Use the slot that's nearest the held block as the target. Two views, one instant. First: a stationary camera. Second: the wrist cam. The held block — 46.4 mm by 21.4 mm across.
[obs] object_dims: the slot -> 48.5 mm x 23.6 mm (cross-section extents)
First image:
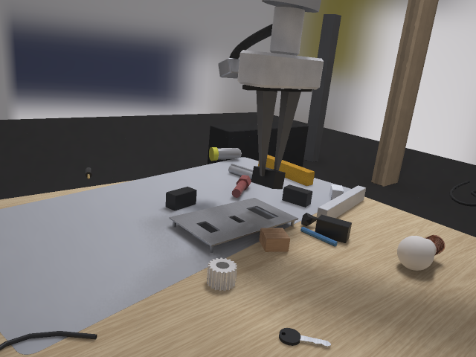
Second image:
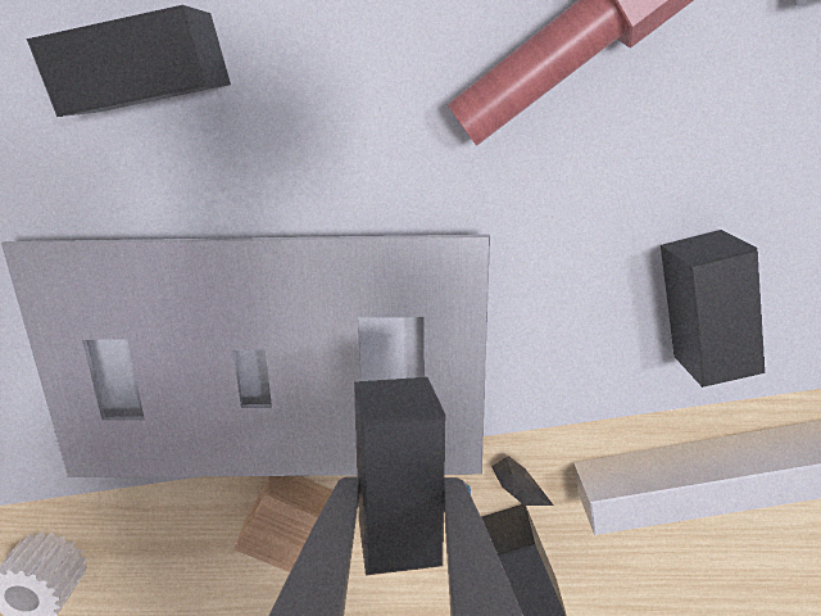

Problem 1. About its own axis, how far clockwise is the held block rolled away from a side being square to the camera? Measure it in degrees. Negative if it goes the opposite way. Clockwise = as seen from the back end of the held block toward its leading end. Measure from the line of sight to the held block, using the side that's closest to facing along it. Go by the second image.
12

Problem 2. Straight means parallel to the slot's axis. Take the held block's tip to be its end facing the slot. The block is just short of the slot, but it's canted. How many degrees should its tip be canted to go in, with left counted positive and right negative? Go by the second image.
-9°

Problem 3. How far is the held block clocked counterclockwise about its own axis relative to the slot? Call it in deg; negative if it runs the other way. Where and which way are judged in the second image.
-1

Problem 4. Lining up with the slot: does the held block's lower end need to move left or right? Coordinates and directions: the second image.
Left

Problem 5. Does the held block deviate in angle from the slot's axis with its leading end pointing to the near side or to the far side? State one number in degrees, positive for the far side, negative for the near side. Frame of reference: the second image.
6

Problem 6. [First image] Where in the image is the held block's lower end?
(266, 185)

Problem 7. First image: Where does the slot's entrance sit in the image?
(262, 212)

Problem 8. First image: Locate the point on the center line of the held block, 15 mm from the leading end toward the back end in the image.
(268, 175)

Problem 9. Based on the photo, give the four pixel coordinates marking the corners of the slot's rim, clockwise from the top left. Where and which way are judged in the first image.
(245, 208), (256, 205), (278, 216), (268, 219)

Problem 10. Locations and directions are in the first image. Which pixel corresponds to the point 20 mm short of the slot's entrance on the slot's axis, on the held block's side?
(263, 200)

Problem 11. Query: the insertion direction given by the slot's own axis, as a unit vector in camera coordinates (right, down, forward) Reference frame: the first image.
[-0.10, 0.95, 0.29]

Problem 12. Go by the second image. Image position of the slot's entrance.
(392, 378)

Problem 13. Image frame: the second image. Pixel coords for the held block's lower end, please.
(391, 449)

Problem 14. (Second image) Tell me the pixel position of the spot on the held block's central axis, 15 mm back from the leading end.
(398, 477)

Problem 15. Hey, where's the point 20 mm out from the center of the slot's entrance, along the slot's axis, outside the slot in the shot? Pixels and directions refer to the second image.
(390, 406)

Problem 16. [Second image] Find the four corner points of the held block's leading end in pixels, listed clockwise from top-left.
(356, 383), (424, 378), (423, 509), (360, 516)

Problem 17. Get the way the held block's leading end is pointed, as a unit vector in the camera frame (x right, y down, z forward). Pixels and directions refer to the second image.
[-0.16, -0.29, 0.94]

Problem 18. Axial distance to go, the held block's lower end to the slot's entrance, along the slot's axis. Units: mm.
43 mm

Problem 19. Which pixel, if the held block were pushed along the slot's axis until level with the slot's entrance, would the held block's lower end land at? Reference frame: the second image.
(396, 379)

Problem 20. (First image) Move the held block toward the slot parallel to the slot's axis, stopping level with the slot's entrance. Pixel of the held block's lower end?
(263, 212)

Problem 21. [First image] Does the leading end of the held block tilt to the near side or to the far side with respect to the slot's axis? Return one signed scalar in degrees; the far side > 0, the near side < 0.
-11

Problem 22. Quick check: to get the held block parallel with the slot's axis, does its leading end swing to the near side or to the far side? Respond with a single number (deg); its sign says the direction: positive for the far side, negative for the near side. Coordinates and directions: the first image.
11
